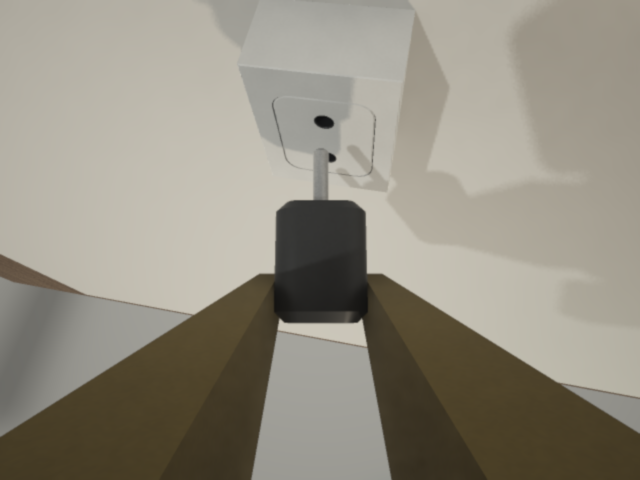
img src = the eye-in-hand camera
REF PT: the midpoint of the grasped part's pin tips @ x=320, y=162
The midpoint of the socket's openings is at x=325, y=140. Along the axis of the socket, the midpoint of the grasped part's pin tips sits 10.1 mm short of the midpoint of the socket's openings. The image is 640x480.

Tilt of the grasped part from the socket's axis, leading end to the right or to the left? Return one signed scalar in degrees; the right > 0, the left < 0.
-13

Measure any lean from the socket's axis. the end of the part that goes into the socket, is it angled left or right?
left

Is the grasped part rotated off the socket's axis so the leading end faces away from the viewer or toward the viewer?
toward

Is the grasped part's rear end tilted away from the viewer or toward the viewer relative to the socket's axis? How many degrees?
10° away

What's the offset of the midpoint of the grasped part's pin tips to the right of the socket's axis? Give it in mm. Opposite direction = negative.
0.0

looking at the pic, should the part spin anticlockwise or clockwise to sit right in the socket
anticlockwise

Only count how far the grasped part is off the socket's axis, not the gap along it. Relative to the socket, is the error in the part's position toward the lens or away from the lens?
Toward the lens

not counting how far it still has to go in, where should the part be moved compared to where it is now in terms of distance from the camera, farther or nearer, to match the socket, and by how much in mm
farther, 2.8 mm

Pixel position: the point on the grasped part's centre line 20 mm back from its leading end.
x=320, y=225

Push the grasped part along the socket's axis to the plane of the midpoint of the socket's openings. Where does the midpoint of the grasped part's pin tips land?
x=327, y=136

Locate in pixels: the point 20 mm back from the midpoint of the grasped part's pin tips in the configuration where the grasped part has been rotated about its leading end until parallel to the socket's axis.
x=307, y=220
